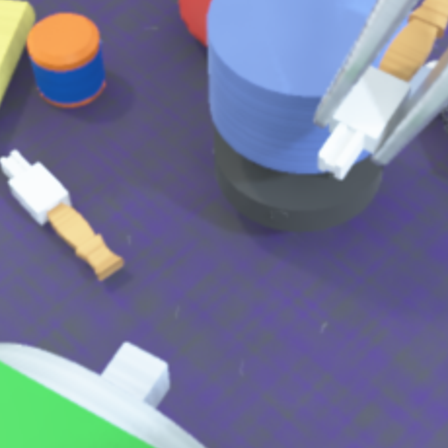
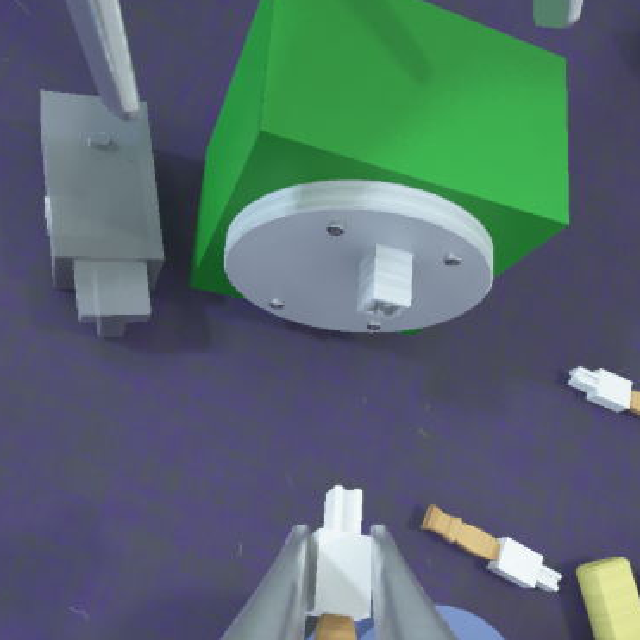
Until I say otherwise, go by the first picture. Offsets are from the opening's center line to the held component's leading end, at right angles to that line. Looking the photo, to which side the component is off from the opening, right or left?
Right

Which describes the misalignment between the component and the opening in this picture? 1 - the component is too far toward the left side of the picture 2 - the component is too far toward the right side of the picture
2

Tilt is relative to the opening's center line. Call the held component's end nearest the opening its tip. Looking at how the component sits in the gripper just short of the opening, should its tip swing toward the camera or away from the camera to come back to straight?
Its tip should swing 9° toward the camera.

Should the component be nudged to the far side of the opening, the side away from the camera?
Yes

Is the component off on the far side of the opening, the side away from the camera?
No
